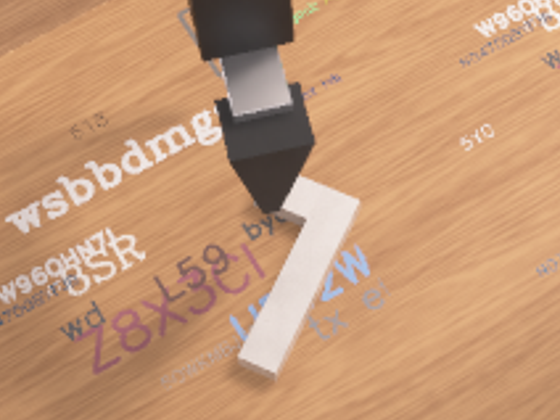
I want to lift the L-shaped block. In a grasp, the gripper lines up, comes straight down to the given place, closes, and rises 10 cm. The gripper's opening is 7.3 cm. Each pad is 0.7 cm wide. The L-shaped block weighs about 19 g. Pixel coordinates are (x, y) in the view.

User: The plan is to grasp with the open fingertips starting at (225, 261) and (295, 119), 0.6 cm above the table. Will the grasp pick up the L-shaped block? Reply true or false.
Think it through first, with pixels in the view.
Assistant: Way in: clear.
The fingers overlap it by 0.5 cm from their tips.
Width at the pads: 1.6 cm
Once gripped, the pads press on it head-on.
Weight: about 19 g
Center of mass: (297, 260), 3.8 cm horizontally from the middle of where it's gripped
The pads can hold that.
Answer: true
